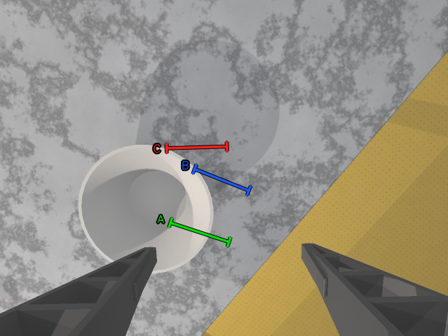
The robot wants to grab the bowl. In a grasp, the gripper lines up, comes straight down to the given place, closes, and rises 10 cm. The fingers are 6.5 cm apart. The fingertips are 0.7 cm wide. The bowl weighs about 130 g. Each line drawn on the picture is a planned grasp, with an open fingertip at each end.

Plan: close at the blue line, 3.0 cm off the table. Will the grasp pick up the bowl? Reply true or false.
false
